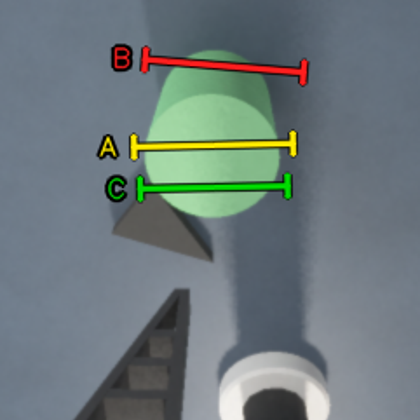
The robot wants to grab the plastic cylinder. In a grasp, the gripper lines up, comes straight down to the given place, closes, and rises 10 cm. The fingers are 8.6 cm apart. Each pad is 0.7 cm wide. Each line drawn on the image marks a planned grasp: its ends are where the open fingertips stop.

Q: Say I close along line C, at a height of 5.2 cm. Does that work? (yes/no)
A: no
